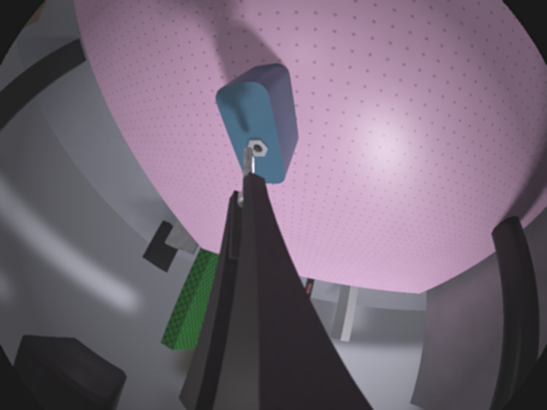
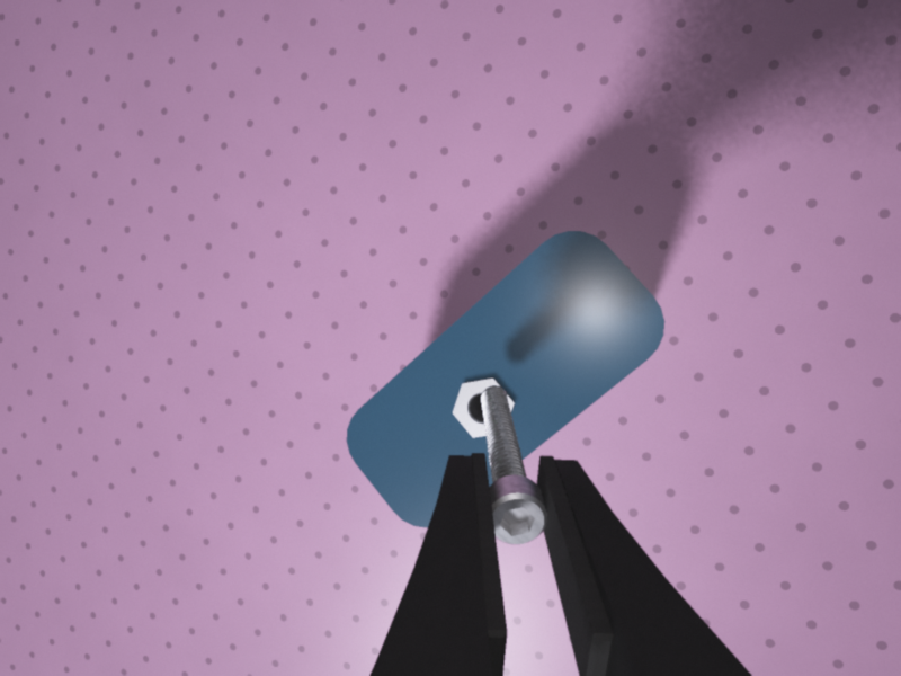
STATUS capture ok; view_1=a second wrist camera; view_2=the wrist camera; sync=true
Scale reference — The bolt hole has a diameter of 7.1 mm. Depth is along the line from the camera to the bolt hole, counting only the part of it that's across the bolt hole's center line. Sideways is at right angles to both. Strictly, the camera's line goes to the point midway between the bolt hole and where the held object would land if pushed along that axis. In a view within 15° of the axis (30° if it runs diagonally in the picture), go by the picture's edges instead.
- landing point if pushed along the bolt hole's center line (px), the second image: (501, 390)
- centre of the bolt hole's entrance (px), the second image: (482, 408)
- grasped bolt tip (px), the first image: (248, 150)
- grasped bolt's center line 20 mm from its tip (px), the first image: (248, 169)
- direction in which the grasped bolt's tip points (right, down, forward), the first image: [-0.09, -0.76, 0.64]

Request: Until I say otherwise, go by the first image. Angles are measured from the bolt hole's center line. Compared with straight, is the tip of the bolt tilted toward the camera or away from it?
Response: The tip is tilted 14° away from the camera.

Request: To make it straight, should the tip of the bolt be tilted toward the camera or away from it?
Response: The tip should be tilted 14° toward the camera.

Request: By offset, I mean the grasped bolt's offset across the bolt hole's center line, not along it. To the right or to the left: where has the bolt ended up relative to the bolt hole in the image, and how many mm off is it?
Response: To the left, 4.5 mm

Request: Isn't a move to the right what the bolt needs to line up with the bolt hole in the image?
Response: Yes
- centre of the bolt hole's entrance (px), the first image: (257, 148)
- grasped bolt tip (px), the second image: (493, 396)

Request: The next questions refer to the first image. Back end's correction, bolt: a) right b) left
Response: b

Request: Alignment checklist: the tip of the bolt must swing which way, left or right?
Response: right
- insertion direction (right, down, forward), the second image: [0.24, -0.05, 0.97]
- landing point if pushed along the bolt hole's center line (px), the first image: (254, 140)
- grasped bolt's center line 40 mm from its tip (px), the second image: (513, 500)
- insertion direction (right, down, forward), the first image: [0.28, -0.78, 0.56]
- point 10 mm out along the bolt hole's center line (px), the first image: (252, 157)

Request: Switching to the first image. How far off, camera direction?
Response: 4.9 mm too close to the camera.

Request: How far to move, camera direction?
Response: 4.9 mm away from the camera.

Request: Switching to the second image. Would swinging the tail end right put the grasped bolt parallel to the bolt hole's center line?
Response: no

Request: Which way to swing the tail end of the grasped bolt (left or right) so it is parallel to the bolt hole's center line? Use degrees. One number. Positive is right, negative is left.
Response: -14

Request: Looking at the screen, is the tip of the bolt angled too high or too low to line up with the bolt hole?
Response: Too high

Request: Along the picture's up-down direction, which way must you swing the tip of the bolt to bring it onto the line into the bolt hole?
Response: Downward
